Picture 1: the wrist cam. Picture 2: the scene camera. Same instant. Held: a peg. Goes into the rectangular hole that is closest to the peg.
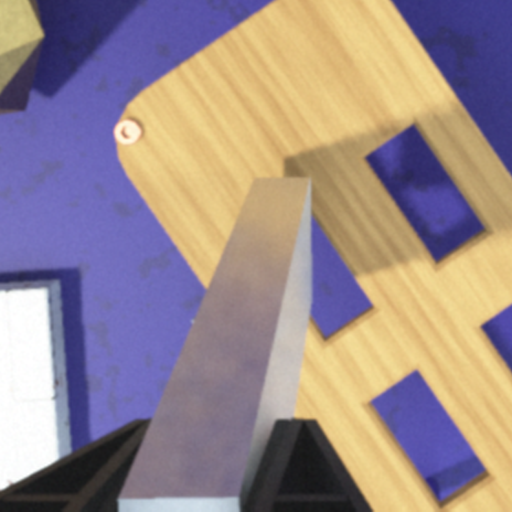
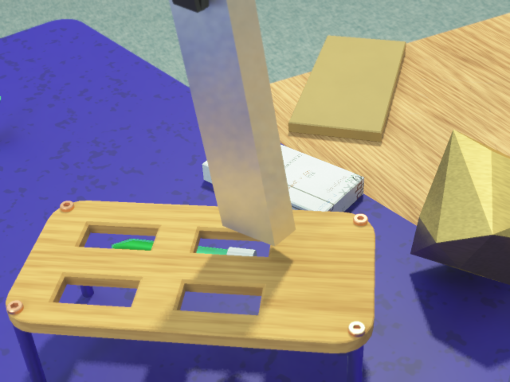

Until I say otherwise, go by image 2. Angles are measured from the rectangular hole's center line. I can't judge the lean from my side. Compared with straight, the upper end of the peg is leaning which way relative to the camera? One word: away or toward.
away
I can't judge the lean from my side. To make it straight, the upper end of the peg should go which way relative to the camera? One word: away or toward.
toward
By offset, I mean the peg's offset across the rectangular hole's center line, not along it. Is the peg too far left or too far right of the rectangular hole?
right
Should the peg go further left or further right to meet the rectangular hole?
left
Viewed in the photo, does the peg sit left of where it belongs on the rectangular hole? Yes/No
No
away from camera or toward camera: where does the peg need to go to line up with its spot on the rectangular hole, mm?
away from camera, 1.9 mm
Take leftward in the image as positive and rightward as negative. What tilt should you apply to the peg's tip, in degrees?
7°
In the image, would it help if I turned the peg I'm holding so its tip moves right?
No
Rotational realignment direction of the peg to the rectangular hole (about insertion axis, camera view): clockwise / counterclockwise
counterclockwise
